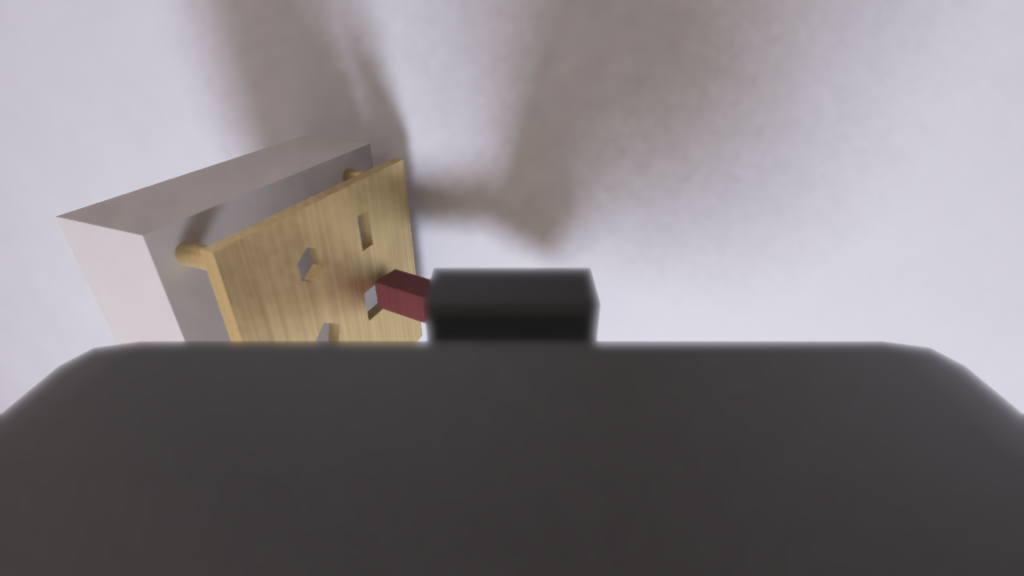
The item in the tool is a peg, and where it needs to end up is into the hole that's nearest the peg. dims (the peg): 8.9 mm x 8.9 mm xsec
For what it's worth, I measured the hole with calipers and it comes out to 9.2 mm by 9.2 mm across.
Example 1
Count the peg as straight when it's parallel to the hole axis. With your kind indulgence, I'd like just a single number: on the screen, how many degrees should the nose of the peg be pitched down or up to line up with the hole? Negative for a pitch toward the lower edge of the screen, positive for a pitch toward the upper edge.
-4°
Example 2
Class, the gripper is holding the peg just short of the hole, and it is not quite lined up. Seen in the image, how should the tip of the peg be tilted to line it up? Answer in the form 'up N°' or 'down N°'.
down 4°
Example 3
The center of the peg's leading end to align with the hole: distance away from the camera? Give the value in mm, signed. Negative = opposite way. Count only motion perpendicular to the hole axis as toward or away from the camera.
-3.0
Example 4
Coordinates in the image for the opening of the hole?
(376, 299)
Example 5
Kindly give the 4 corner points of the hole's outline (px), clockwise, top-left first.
(364, 293), (383, 278), (387, 305), (368, 321)
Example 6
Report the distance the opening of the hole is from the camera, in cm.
15.1 cm
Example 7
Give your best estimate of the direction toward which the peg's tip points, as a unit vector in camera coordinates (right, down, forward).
[-0.87, -0.24, 0.42]
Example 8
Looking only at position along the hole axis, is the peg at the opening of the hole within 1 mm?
yes
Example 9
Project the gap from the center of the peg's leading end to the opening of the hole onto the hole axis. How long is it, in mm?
0.7 mm
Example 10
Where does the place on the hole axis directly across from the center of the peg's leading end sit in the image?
(378, 300)
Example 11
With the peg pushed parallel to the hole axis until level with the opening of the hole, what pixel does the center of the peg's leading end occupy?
(385, 287)
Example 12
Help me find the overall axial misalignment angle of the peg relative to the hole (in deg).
8°
